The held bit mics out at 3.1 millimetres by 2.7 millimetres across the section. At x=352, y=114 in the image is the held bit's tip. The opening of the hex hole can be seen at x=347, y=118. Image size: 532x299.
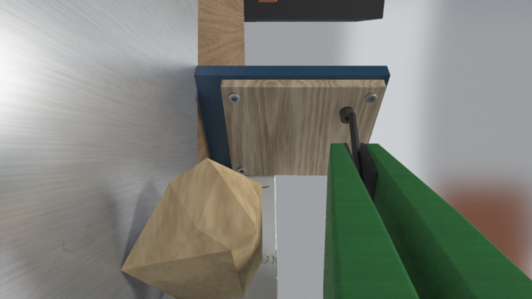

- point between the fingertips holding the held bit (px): x=351, y=156
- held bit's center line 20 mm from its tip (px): x=354, y=140
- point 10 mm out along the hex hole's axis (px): x=351, y=134
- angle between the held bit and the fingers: 9°
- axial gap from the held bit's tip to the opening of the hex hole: 7 mm
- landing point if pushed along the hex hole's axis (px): x=349, y=103
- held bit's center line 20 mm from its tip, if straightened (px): x=360, y=150

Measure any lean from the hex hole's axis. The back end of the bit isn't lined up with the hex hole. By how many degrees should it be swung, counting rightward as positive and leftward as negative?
+3°

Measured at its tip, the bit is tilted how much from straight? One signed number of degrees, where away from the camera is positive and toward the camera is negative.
+16°

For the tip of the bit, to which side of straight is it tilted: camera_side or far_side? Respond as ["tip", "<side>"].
["tip", "far_side"]

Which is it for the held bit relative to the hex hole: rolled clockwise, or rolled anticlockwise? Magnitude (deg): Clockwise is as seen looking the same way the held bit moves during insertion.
Hard to tell from this view: probably between 23° clockwise and 26° anticlockwise. A closer look or another angle would help.

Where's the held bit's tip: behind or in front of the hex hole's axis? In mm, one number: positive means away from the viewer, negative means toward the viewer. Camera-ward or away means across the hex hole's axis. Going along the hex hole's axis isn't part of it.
-9

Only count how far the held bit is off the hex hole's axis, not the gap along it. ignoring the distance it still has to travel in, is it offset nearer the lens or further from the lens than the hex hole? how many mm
nearer the lens, 9 mm
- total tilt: 16°
